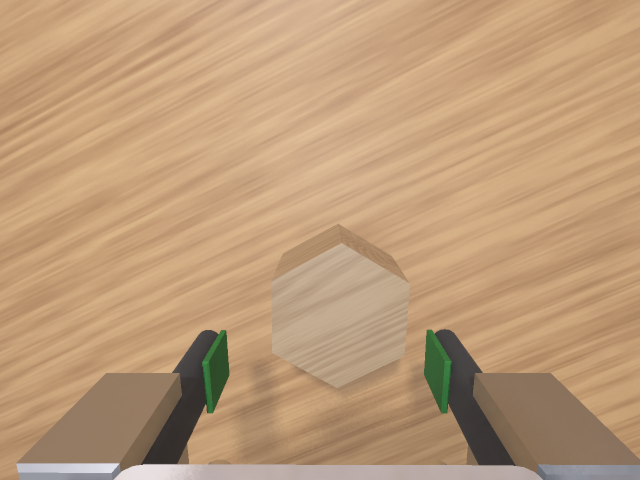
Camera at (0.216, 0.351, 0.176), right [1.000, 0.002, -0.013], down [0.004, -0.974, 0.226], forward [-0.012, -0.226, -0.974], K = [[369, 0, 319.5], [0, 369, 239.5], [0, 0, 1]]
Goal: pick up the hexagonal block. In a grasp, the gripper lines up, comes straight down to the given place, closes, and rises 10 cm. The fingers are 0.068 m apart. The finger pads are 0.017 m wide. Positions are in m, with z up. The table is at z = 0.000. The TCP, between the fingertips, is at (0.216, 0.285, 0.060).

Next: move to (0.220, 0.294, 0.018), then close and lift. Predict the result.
It's held firmly, and lifts cleanly.

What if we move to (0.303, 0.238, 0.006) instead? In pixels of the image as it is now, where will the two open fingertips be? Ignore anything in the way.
(426, 381) and (559, 381)

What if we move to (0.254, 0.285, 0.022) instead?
(333, 308) and (486, 308)
